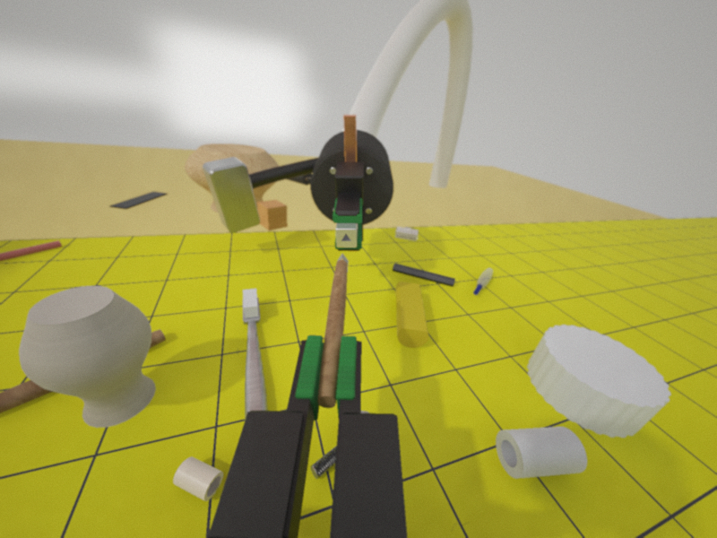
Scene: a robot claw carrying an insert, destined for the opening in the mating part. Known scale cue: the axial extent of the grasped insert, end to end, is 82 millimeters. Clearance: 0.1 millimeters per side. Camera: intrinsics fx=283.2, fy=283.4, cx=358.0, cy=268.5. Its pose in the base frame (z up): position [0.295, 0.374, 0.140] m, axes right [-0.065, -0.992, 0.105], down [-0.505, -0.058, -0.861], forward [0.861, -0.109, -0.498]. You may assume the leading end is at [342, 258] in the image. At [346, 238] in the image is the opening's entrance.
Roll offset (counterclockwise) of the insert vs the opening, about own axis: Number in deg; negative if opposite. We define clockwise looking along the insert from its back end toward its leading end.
-1
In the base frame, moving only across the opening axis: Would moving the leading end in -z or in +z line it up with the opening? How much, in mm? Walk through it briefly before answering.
Move right ≈ 0.8 mm, along [-0.07, -1.00, -0.01]
Move away from the camera ≈ -0.3 mm, along [0.16, 0.00, -0.99]
z: 0.8 × -0.01 + -0.3 × -0.99 = 0.3 mm
Final answer: +z, 0.3 mm
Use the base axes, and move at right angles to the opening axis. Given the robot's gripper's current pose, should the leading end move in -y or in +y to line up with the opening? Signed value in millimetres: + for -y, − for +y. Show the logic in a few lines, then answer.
Move right ≈ 0.8 mm, along [-0.07, -1.00, -0.01]
Move away from the camera ≈ -0.3 mm, along [0.16, 0.00, -0.99]
y: 0.8 × -1.0 + -0.3 × 0.0 = -0.8 mm
Final answer: 0.8
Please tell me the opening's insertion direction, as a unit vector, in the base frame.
[0.99, -0.07, 0.16]
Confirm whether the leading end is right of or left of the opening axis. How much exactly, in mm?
left, 0.8 mm
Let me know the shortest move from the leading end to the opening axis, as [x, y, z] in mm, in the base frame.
[-0.1, -0.8, 0.2]
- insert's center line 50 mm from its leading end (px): [335, 327]
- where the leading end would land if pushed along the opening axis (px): [344, 238]
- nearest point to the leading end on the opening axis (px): [344, 257]
